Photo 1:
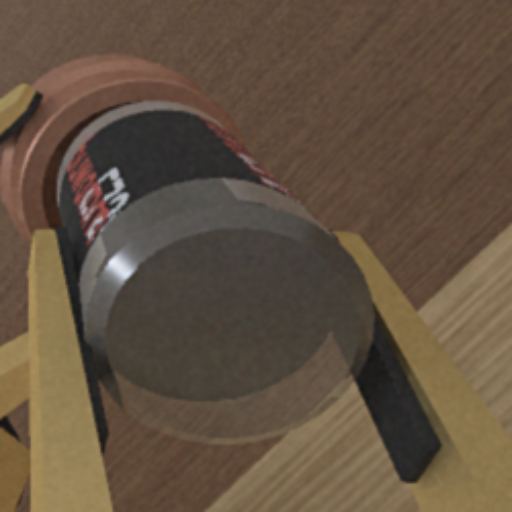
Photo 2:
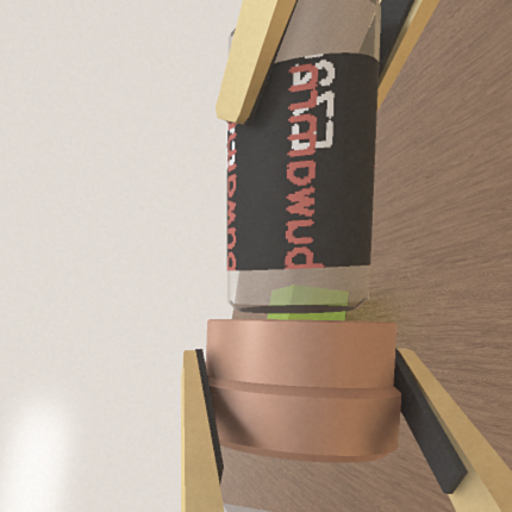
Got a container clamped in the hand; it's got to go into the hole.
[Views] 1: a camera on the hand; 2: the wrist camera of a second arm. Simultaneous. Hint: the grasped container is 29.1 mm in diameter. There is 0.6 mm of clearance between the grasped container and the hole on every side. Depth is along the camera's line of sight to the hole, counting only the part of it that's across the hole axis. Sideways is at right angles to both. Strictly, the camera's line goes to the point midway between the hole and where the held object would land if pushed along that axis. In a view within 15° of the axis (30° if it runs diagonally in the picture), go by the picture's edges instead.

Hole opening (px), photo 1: (132, 189)
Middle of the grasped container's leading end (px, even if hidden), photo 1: (146, 184)
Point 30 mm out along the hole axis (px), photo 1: (185, 239)
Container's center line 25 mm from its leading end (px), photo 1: (171, 231)
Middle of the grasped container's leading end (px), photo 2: (294, 308)
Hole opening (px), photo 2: (295, 320)
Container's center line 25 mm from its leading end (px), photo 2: (296, 195)
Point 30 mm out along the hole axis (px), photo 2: (302, 184)
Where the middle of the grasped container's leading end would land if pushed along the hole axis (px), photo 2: (293, 320)
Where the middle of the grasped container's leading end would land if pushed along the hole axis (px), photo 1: (142, 180)
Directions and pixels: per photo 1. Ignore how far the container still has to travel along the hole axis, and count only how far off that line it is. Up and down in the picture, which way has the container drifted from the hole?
Up
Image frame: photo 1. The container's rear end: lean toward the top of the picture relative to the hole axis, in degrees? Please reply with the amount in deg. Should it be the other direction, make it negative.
-3
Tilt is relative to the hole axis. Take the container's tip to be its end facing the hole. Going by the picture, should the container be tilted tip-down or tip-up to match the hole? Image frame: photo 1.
tip-down
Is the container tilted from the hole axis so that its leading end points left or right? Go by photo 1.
Right
